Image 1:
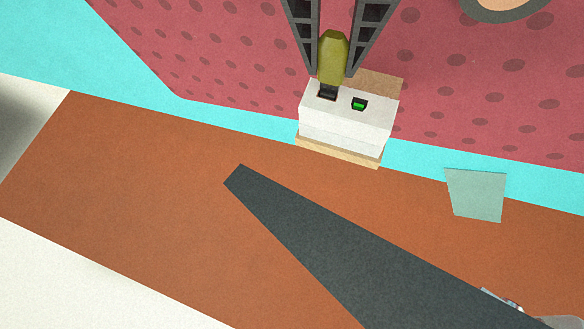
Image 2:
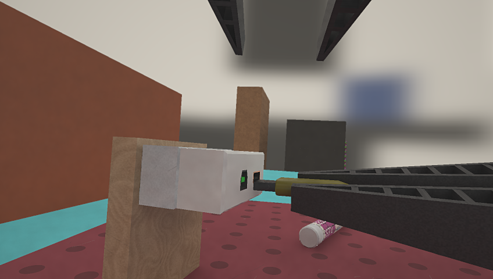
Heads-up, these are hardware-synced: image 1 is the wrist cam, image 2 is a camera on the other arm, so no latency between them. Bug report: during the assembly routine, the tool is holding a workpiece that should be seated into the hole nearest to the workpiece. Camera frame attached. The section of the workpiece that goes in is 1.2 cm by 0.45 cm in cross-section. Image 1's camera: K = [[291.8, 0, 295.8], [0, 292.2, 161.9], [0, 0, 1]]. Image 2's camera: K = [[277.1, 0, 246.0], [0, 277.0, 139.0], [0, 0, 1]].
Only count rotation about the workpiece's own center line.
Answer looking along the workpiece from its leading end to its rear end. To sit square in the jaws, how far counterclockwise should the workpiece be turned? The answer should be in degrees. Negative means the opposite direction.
-12
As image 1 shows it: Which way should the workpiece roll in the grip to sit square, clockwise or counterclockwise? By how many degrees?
12° counterclockwise
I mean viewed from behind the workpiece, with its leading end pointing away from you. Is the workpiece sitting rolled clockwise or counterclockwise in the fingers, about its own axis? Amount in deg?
12° clockwise
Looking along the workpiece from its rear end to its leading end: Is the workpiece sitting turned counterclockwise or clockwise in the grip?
Clockwise
